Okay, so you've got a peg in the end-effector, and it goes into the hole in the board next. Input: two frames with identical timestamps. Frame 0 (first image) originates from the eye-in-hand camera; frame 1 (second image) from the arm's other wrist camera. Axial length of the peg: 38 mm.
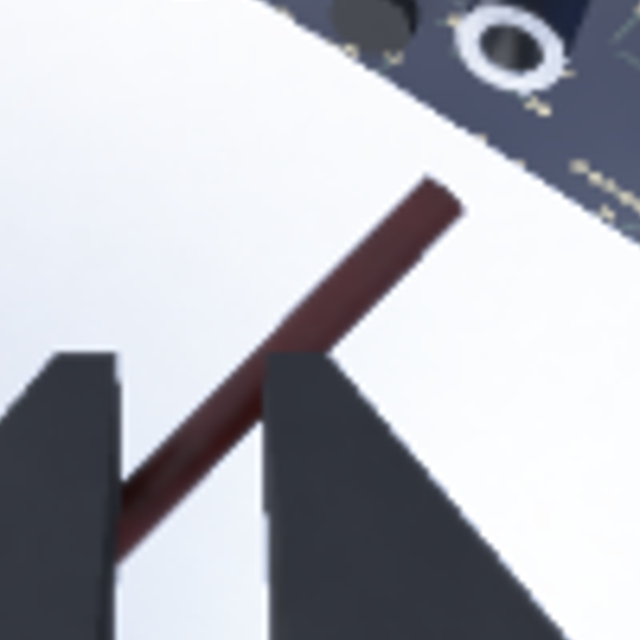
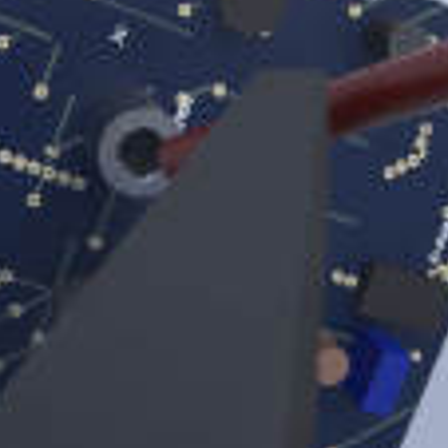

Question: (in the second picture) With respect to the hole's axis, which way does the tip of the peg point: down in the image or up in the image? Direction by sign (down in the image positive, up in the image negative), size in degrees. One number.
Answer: 21

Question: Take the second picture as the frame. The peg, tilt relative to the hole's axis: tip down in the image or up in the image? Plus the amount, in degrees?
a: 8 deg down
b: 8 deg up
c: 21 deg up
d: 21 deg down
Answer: d

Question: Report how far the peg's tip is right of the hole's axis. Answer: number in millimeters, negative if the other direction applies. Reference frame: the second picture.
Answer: 1

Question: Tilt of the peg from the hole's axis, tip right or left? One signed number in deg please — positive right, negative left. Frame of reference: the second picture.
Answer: -25

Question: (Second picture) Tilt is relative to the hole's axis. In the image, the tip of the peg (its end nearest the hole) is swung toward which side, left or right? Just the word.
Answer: left

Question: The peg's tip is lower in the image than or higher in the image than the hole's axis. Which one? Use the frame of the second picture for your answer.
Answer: Higher

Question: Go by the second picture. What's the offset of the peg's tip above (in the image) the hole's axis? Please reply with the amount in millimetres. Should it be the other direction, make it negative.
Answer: 3
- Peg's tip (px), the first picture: [446, 194]
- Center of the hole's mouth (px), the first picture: [510, 49]
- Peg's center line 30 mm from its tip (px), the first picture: [154, 489]
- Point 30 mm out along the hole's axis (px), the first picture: [383, 344]
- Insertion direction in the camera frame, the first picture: [0.38, -0.78, 0.50]
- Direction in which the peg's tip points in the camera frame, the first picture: [0.70, -0.71, 0.03]
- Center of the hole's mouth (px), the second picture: [143, 153]
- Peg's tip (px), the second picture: [178, 160]
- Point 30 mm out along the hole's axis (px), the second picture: [220, 249]
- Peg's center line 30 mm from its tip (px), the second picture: [440, 75]
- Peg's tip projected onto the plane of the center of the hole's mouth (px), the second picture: [148, 126]
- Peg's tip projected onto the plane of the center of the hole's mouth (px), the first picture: [499, 70]
